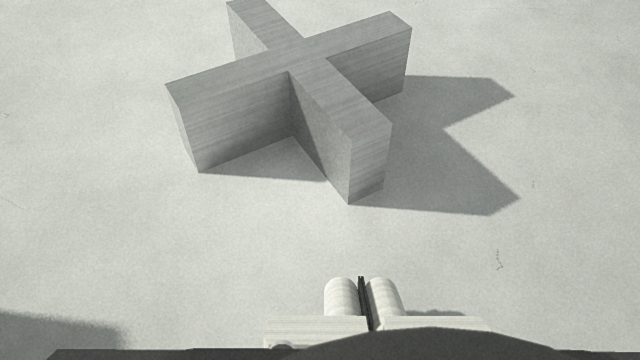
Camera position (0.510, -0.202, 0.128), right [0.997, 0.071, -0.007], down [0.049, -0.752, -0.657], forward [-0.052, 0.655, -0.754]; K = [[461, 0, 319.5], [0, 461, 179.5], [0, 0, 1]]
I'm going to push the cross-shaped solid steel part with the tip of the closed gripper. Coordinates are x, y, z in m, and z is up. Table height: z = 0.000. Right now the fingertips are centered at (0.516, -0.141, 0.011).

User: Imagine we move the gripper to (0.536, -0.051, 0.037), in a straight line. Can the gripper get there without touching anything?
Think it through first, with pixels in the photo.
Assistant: Path of the gripper's tip: (360, 294) to (423, 34)
Height above the table: 0.011 m to 0.037 m
After 0.045 m, a finger hits the cross-shaped solid steel part at (368, 142).
Answer: No.

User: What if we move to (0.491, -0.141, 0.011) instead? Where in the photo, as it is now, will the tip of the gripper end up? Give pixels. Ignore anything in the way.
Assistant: (271, 288)

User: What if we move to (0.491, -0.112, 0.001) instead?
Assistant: (284, 224)
